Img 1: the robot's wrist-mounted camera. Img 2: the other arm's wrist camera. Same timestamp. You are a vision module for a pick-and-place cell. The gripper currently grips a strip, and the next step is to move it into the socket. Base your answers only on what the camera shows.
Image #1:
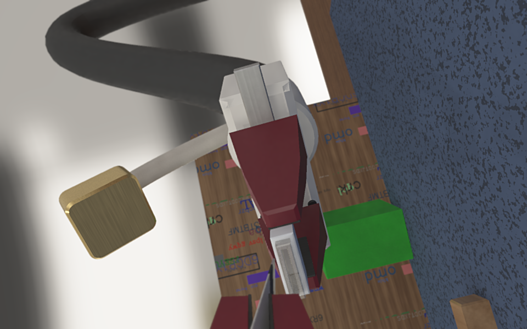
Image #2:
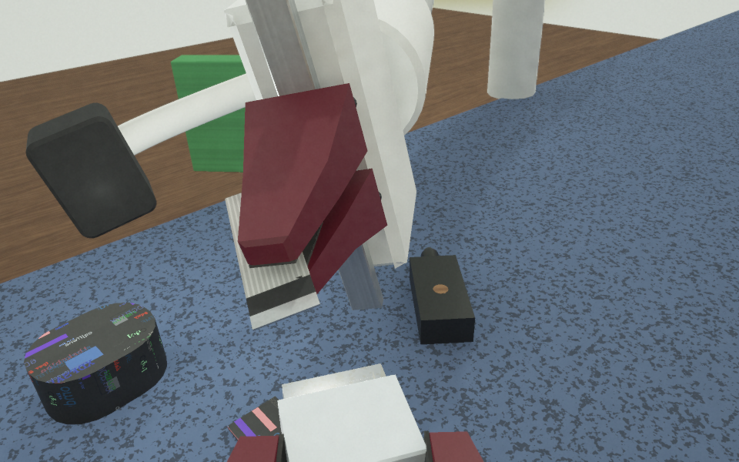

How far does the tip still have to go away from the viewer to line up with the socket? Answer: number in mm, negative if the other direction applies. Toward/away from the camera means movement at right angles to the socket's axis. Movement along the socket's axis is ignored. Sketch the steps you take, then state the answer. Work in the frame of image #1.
Image #1: tip at (274,284), socket at (290,273)
Image #2: tip at (286,317), socket at (332,381)
Let g be the gap along the axis, d the offset away from image #1's camera, and s the offset to the right in image #1
s ≈ -5.5 mm
In image #1 it looks 2.8 mm out along the axis: 0.44 g + 0.9 d + 0.04 s = 2.8
In image #2 it looks 16.9 mm out along the axis: 0.76 g + 0.03 d - 0.65 s = 16.9
Solving: g = 17.7 mm, d = -5.3 mm
=> 5.3

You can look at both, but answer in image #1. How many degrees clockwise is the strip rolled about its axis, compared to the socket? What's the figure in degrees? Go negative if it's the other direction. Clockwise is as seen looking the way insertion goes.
14

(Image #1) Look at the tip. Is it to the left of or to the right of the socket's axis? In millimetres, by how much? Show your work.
Tip at (274,284), socket at (290,273)
Gap along the axis ≈ 17.8 mm
Pushed straight in, it lands at (274,258)
Its miss has a component of 15.9 px to the left
Scale that way ≈ 2.92 px/mm
Offset = 15.9 / 2.92 = 5.4 mm
=> left, 5.4 mm
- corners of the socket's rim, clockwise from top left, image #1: (281,250), (286,249), (300,295), (294,296)
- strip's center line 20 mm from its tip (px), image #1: (263,322)
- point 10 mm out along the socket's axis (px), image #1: (292,287)
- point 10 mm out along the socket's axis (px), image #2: (322,348)
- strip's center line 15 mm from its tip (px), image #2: (274,273)
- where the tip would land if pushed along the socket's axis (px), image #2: (300,374)

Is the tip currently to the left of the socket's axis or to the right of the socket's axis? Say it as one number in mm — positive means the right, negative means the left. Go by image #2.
-5.8

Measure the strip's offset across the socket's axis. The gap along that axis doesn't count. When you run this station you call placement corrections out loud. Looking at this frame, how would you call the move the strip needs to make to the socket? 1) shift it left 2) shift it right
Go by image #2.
2

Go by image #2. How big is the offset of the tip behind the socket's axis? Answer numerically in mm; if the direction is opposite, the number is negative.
-5.0

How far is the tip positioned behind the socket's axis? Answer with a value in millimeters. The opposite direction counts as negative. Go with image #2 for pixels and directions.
-5.0
